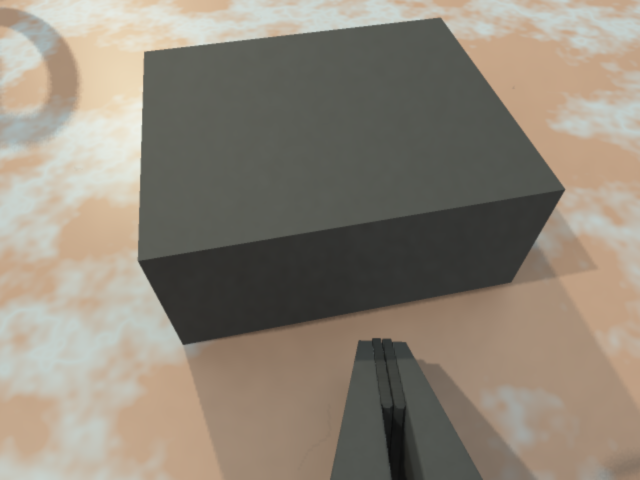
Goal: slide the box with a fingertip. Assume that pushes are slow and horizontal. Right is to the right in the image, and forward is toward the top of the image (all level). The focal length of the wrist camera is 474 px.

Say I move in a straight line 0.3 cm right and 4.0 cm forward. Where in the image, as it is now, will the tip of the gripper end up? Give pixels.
[378, 221]

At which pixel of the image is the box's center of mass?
[324, 165]

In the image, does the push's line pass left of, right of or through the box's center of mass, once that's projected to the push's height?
Right of it

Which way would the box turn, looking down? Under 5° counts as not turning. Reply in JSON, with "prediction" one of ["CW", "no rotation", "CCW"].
{"prediction": "CCW"}

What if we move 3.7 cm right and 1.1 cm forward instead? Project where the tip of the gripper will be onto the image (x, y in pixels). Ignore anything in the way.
[543, 325]

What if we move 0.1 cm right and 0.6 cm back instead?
[385, 401]
